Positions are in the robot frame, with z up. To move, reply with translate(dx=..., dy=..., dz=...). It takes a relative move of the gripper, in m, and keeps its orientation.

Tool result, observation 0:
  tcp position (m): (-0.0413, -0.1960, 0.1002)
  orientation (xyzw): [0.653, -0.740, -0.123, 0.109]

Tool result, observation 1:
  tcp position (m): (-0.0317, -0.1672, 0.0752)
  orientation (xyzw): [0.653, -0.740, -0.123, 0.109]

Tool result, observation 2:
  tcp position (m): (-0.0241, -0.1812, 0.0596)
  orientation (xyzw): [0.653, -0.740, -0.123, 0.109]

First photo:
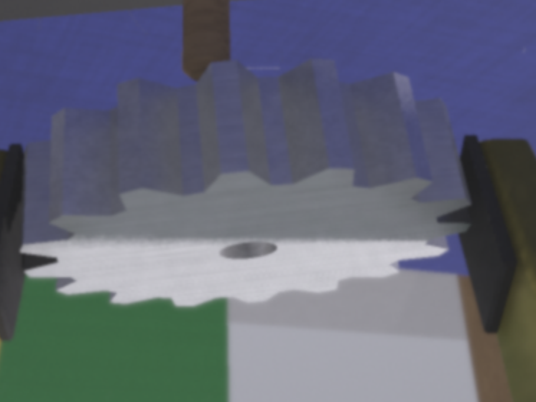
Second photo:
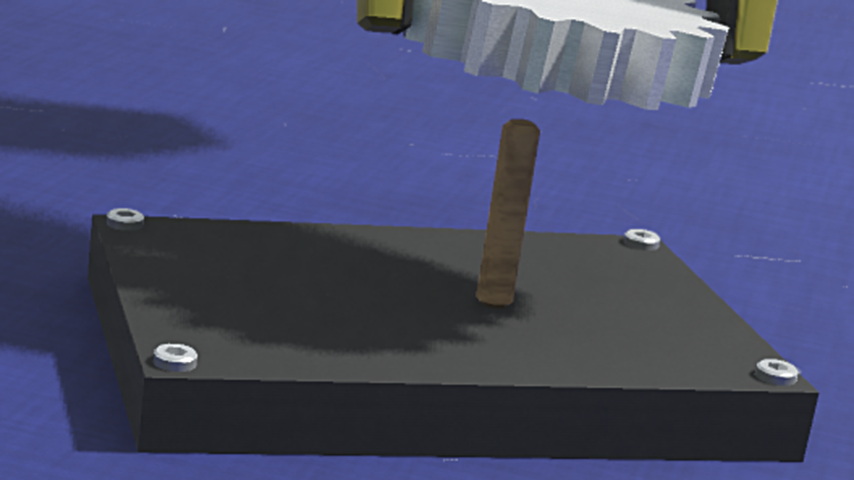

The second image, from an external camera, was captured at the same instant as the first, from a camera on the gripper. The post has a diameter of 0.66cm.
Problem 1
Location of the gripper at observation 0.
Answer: (-0.0413, -0.1960, 0.1002)

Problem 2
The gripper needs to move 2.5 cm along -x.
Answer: translate(dx=-0.0250, dy=0.0000, dz=0.0000)

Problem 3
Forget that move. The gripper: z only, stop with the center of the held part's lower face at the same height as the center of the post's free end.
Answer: translate(dx=0.0000, dy=0.0000, dz=-0.0111)
